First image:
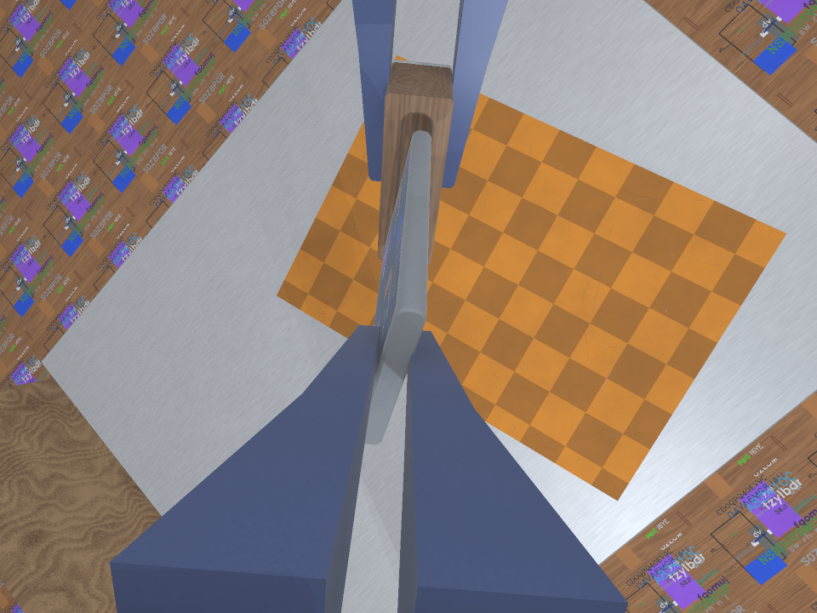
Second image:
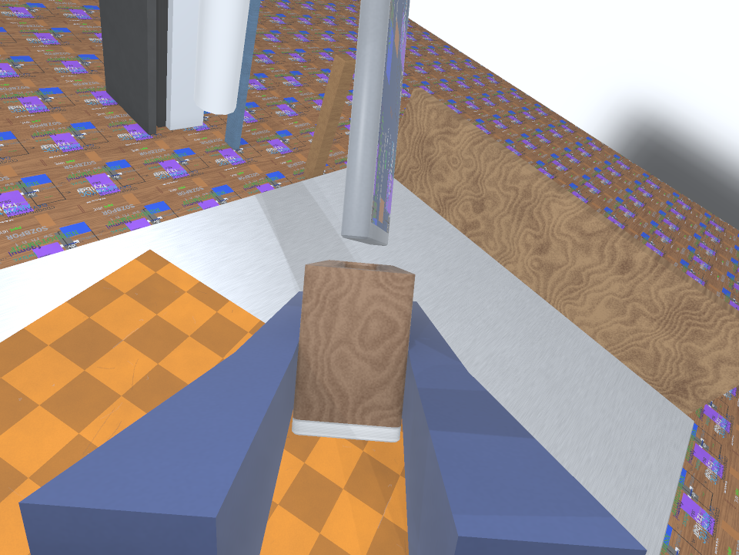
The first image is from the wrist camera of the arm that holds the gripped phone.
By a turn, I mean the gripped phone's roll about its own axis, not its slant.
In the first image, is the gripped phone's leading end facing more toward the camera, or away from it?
away
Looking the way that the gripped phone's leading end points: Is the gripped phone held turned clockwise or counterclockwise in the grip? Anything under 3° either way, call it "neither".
clockwise
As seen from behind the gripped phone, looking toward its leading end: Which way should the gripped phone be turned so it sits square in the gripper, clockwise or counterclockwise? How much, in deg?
8° counterclockwise
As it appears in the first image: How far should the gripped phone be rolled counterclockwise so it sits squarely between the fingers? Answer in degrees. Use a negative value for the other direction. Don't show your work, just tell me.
8
